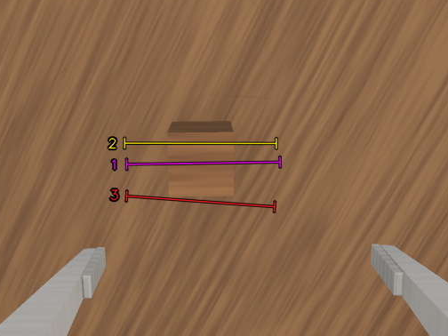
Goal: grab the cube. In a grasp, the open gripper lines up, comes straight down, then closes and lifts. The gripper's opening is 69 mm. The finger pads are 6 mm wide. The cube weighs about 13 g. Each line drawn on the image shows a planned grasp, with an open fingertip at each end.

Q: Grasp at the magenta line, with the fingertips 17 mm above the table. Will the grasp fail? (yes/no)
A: no
